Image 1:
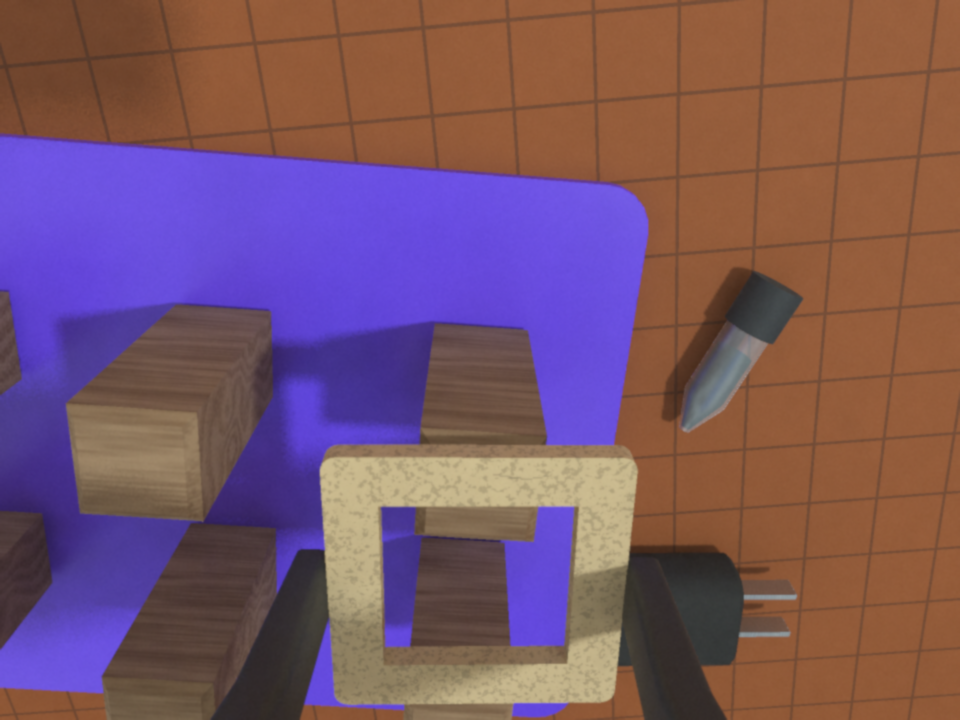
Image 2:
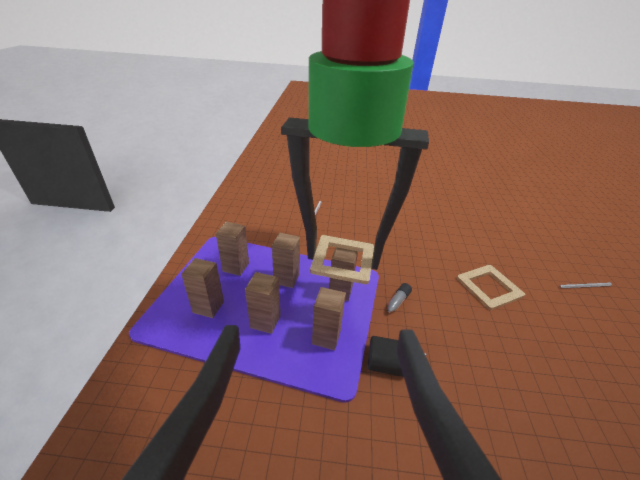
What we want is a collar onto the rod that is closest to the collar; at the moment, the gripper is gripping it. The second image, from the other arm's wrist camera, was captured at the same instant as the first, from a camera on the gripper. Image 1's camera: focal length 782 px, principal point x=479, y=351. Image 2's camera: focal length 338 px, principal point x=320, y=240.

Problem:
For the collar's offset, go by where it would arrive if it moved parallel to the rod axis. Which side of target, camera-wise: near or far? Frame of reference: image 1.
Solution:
Far.
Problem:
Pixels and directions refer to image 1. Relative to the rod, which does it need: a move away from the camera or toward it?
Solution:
toward
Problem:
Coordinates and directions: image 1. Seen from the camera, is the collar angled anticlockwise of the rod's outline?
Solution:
Yes
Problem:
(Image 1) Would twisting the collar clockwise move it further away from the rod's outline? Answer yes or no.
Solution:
No
